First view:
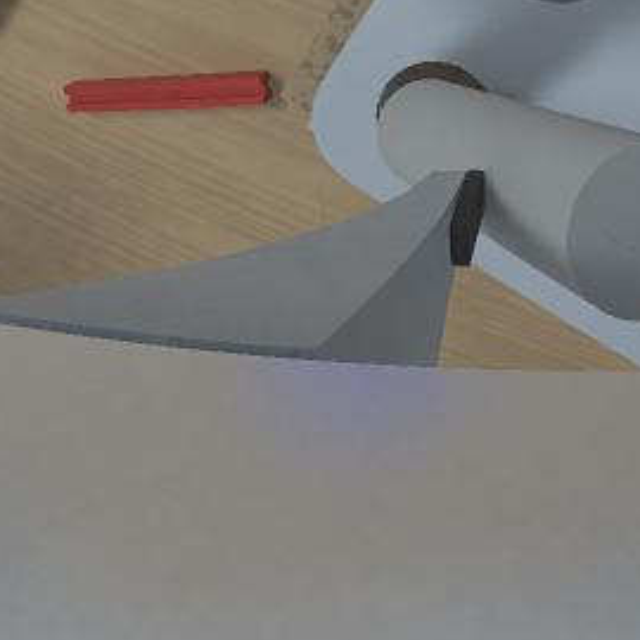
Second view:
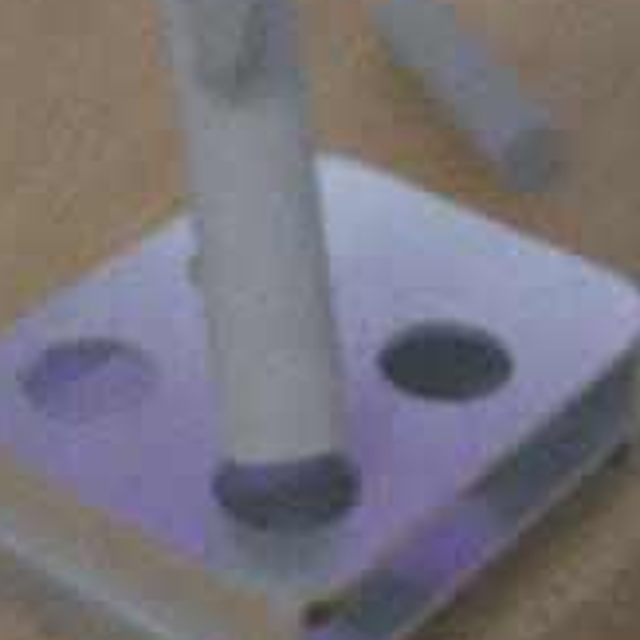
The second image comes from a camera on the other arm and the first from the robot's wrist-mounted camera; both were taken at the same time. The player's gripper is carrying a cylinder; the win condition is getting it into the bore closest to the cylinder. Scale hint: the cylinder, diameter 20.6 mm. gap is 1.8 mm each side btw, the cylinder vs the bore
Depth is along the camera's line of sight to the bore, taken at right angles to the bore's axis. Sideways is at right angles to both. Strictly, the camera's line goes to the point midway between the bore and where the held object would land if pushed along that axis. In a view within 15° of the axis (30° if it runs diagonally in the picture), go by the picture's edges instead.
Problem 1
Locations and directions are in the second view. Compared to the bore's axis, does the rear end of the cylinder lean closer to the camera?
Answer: No

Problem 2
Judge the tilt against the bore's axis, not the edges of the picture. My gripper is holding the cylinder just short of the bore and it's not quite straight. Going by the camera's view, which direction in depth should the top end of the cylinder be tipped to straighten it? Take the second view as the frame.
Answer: Toward the camera
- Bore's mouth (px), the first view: (435, 120)
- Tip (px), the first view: (429, 132)
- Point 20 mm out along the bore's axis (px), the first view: (416, 154)
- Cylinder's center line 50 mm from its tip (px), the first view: (526, 177)
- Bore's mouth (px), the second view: (287, 484)
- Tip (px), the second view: (287, 448)
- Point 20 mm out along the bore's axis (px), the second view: (287, 386)
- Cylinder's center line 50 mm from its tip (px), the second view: (246, 135)
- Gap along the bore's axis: 8 mm
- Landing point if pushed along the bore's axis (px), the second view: (287, 484)
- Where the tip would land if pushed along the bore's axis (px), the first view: (435, 120)
